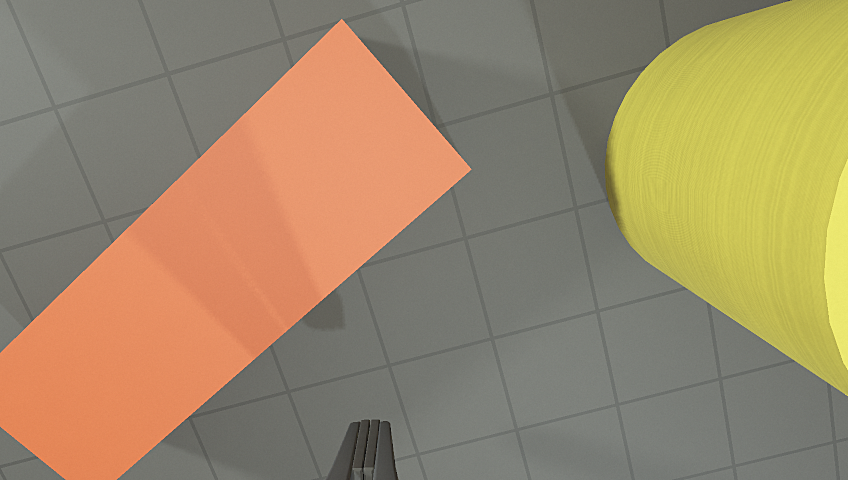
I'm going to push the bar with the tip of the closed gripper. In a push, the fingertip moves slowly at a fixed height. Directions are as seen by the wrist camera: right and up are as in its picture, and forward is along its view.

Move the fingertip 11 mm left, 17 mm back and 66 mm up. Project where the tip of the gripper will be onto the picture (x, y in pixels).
(317, 166)

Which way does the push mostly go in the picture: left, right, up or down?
up

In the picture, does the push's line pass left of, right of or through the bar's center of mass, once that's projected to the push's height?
Right of it

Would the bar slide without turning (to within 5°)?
No.

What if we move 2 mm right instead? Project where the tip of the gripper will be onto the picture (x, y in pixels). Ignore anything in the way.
(380, 432)

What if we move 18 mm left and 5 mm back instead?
(297, 440)

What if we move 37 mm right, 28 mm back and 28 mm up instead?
(536, 346)

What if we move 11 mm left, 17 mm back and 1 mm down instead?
(317, 462)
